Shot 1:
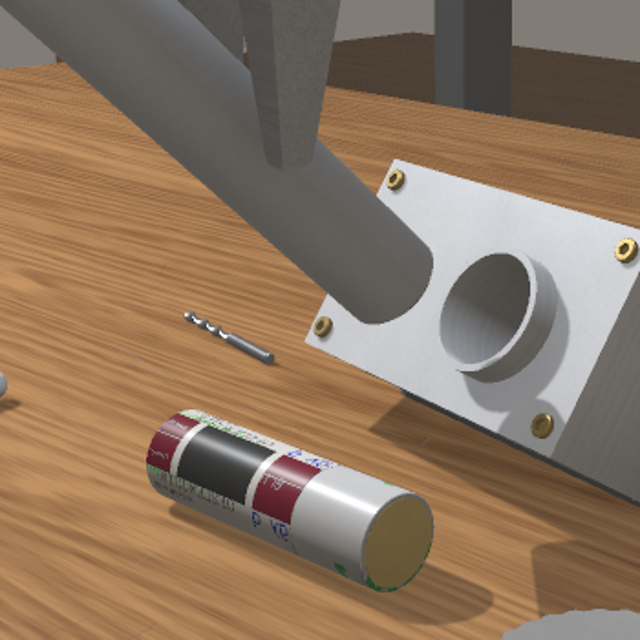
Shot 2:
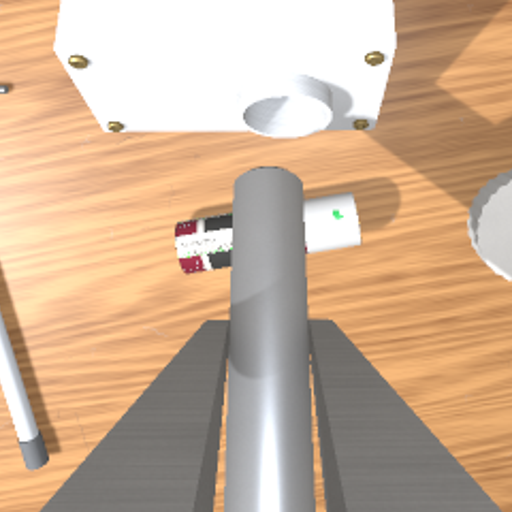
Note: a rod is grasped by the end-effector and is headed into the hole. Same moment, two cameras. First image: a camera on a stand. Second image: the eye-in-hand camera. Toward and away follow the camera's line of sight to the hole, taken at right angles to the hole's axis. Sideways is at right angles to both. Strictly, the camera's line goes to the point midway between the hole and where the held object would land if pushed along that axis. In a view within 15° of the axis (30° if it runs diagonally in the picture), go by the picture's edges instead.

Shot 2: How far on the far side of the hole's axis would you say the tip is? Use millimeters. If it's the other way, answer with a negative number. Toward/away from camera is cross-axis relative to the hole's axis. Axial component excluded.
5.0
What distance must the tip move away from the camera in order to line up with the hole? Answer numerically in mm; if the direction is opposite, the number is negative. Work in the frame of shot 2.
-5.0
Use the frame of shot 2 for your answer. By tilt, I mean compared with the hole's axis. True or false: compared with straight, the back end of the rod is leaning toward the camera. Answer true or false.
true
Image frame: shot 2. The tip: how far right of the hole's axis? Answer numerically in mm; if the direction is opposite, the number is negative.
-5.3
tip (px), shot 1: (397, 286)
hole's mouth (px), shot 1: (484, 308)
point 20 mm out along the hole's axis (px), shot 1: (423, 273)
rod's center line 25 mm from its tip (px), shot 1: (326, 220)
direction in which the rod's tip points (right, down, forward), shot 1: [0.52, 0.52, 0.67]
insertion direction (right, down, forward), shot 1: [0.63, 0.36, 0.69]
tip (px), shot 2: (268, 182)
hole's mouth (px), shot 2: (284, 117)
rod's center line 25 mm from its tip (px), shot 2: (268, 252)
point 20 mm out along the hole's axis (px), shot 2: (285, 174)
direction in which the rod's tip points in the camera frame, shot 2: [-0.01, -0.85, 0.53]
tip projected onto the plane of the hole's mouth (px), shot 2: (268, 124)
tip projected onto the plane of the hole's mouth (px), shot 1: (460, 321)
